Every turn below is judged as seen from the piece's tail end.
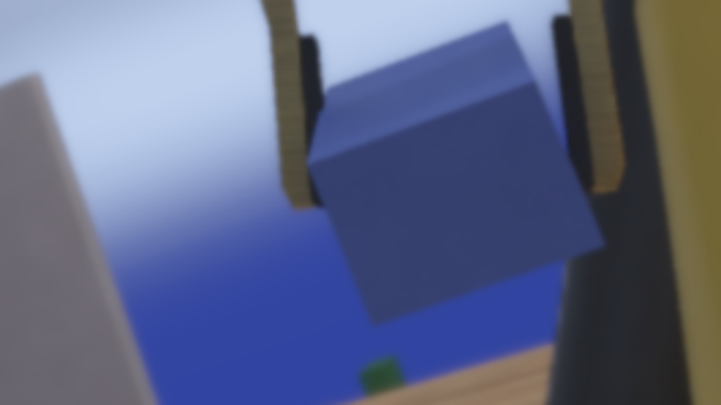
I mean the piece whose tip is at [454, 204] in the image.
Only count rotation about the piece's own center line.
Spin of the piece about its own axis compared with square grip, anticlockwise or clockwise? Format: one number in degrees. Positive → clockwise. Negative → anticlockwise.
16
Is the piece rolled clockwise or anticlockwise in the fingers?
clockwise
